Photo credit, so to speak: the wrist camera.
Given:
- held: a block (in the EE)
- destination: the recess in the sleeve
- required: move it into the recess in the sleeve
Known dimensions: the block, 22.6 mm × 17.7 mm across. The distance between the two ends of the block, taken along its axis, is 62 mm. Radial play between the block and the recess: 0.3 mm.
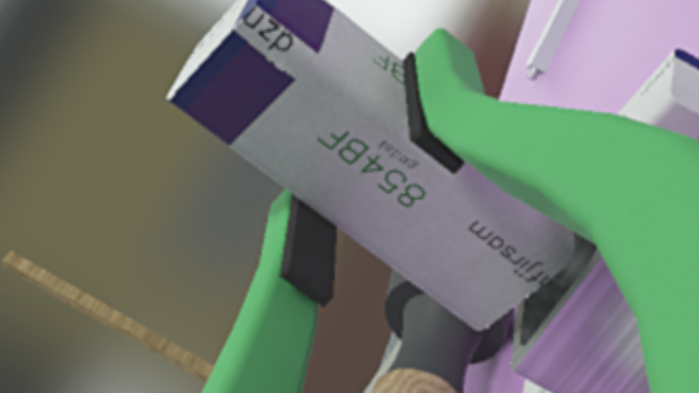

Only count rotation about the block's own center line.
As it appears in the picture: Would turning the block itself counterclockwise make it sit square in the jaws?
Yes
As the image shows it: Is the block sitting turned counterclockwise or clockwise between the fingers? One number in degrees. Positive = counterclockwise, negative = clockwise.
-10
